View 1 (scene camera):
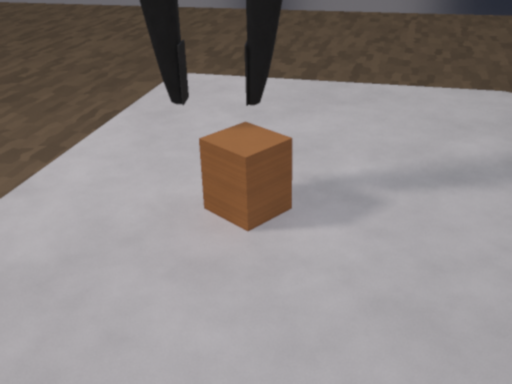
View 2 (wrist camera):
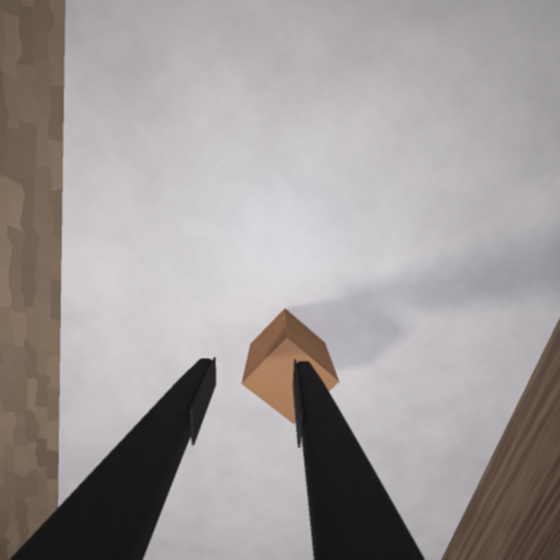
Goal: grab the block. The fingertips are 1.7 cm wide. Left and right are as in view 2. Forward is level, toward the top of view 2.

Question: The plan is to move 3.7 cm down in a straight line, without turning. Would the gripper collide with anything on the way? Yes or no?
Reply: Yes
